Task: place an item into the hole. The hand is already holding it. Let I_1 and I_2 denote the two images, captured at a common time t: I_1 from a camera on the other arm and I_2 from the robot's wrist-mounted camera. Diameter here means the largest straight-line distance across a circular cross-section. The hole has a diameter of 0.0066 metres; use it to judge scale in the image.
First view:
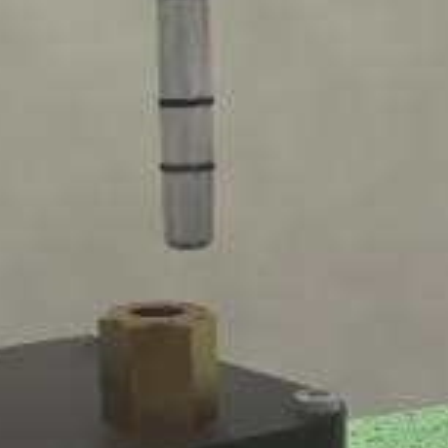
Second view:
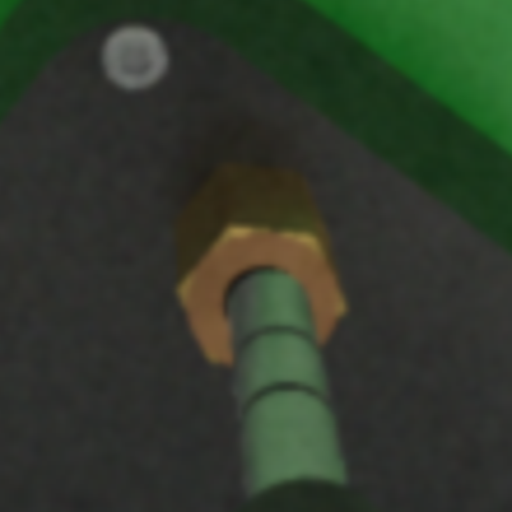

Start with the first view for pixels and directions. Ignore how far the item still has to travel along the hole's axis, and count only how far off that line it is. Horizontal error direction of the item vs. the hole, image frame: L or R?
R
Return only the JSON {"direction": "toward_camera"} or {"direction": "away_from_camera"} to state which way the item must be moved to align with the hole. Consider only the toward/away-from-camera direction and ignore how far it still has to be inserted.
{"direction": "away_from_camera"}
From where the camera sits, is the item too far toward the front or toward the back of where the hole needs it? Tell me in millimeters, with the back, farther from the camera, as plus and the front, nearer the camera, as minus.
-1.1 mm
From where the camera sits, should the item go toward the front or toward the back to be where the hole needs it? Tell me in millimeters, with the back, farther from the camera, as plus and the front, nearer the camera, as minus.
+1.1 mm
